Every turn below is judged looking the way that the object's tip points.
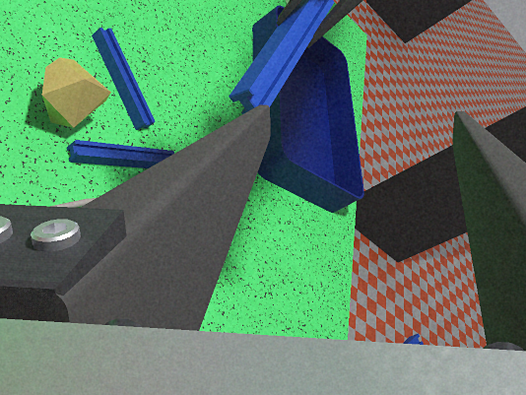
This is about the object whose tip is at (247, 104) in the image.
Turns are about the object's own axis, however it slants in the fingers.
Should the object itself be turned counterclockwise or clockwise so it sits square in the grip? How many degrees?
clockwise, 17 degrees
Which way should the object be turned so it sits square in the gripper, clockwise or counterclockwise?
clockwise
